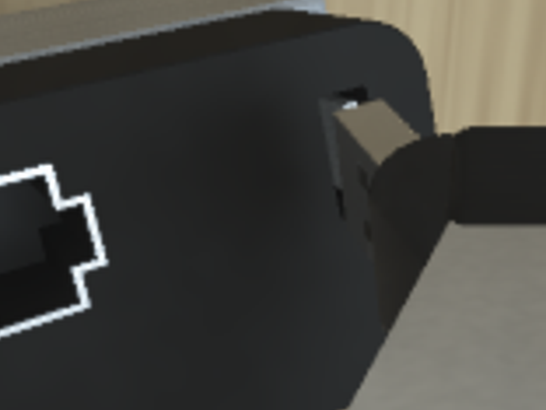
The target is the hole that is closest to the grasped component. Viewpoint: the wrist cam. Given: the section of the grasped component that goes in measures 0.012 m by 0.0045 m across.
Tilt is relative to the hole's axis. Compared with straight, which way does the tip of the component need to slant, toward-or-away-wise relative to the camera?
Away from the camera
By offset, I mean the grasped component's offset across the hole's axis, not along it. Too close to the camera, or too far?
Too close.
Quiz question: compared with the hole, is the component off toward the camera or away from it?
Toward it
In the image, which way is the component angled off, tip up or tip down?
Tip up
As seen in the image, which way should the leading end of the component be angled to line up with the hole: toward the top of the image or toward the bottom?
bottom
